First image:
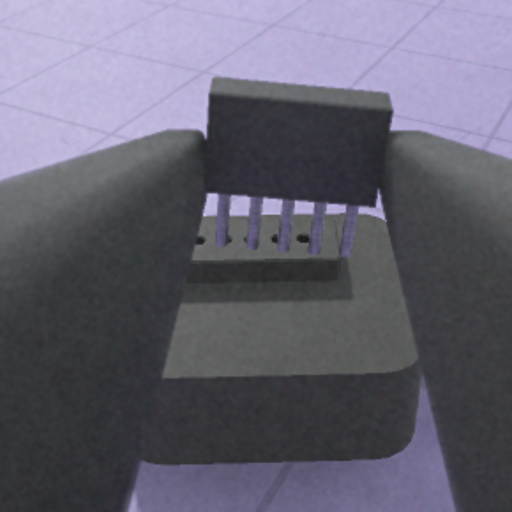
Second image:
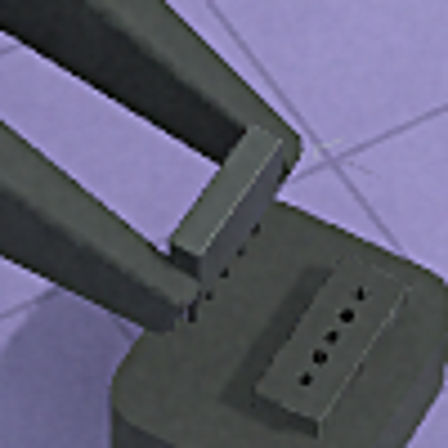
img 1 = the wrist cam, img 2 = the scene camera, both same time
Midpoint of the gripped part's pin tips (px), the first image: (283, 248)
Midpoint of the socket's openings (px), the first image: (251, 239)
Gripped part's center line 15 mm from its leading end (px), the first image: (292, 170)
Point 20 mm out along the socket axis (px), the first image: (248, 149)
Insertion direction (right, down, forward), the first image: [0.01, 0.85, 0.53]
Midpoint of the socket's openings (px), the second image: (332, 335)
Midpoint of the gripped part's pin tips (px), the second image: (223, 273)
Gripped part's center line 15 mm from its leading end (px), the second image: (224, 229)
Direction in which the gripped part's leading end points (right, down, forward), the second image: [-0.03, 0.48, 0.88]
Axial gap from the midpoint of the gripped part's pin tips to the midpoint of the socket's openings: 12.1 mm
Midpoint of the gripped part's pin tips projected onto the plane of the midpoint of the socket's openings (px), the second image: (220, 313)
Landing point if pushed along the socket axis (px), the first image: (283, 304)
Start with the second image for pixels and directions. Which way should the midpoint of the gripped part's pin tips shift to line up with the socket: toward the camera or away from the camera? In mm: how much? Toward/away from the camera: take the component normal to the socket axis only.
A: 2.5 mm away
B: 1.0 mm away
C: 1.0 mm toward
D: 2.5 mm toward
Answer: D
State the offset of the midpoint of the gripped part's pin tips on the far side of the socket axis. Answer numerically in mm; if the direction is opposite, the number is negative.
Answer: 2.5
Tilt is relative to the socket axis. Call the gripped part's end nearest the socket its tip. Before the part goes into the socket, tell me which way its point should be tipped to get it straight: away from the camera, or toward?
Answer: Toward
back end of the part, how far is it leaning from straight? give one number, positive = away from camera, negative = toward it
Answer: -6°
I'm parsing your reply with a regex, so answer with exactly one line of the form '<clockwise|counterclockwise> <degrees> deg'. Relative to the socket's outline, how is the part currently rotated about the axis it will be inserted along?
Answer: clockwise 2 deg
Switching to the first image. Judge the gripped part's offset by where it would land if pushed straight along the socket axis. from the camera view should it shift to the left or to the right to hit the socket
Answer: to the left
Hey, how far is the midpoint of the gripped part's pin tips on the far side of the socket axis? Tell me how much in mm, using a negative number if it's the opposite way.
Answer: -18.9
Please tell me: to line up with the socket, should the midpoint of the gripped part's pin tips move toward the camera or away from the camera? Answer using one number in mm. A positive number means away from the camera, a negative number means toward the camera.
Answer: 18.9
